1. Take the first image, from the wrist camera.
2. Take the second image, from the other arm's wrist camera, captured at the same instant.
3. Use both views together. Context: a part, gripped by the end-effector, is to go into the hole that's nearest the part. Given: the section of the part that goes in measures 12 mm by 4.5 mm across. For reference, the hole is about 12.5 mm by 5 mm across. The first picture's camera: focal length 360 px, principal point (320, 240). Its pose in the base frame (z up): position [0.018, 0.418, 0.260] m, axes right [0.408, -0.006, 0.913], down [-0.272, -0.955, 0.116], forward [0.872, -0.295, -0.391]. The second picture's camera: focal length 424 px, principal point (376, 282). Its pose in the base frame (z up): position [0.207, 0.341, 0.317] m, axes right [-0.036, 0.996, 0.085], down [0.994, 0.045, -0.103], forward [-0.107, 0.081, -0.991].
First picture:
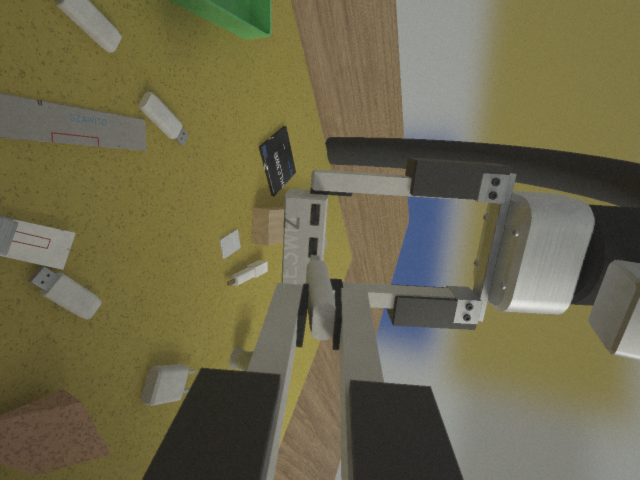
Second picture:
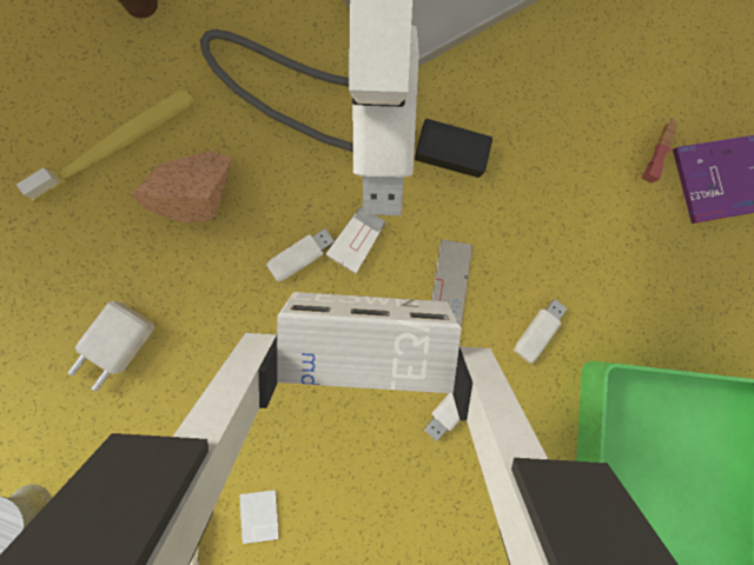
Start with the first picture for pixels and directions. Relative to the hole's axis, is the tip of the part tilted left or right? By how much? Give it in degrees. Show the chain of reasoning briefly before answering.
Tip at (314, 266)
50 mm back along its center line: (323, 321)
If it were straight, that would be at (307, 315)
The difference has a component of 17.1 px right
At about 2.69 px/mm, that's 17.1 / 2.69 = 6.4 mm
Its tail end leans asin(6.4 / 50) = 7° that way, so its tip points left
Final answer: Left, 7°

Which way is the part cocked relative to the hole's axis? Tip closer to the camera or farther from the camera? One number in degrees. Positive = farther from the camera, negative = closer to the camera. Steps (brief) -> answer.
Tip at (314, 266)
50 mm back along its center line: (323, 321)
If it were straight, that would be at (307, 315)
The difference has a component of 4.3 px farther from the camera
At about 2.39 px/mm, that's 4.3 / 2.39 = 1.8 mm
Its tail end leans asin(1.8 / 50) = 2° that way, so its tip points closer to the camera
Final answer: -2

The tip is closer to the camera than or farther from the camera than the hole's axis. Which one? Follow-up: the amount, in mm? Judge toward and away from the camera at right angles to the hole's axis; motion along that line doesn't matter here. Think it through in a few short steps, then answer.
The first picture: tip at (314, 266), hole at (312, 247)
The second picture: tip at (382, 213), hole at (370, 312)
Let g be the gap along the axis, d the offset away from the first picture's camera, and s the offset to the right in the first picture
s ≈ 2.1 mm
In the first picture it looks 9.0 mm out along the axis: 0.32 g + 0.95 d - 0.01 s = 9.0
In the second picture it looks 31.0 mm out along the axis: 0.94 g + 0.03 d - 0.34 s = 31.0
Solving: g = 33.8 mm, d = -1.9 mm
Final answer: Closer, 1.9 mm

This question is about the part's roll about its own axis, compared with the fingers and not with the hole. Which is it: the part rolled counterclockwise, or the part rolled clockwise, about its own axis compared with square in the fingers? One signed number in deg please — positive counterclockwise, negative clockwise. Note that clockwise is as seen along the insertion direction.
0
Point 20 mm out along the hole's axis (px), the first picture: (310, 259)
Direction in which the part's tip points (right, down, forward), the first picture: [-0.08, -0.35, 0.93]
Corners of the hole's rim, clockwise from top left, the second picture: (352, 308), (388, 311), (388, 316), (351, 313)
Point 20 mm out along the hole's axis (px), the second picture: (373, 254)
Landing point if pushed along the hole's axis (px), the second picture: (375, 315)
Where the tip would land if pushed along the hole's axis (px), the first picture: (317, 245)
